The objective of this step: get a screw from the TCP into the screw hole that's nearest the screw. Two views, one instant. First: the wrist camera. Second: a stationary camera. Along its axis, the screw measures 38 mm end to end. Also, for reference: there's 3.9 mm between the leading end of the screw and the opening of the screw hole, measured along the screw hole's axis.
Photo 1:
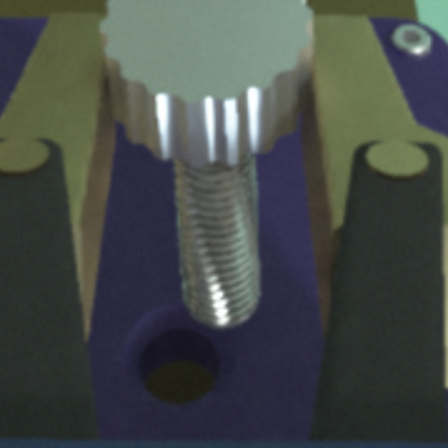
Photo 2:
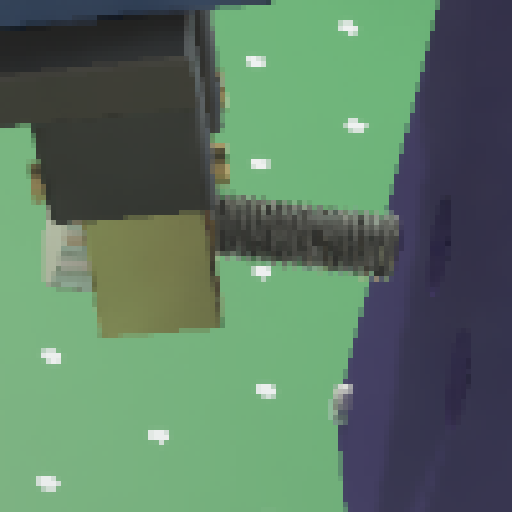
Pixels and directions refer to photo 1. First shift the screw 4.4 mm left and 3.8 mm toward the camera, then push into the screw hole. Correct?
Not yet. Swing the screw's back end 2° right, pivoting on its tip. Then make that move, and slide it straight in.
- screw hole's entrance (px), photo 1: (179, 354)
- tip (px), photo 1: (221, 295)
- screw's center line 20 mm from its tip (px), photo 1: (214, 159)
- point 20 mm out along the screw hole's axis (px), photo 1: (176, 219)
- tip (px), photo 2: (394, 248)
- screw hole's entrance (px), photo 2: (439, 246)
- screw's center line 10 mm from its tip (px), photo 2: (305, 236)
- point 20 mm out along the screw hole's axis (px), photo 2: (258, 221)
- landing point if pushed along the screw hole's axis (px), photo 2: (429, 253)
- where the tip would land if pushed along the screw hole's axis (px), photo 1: (221, 320)
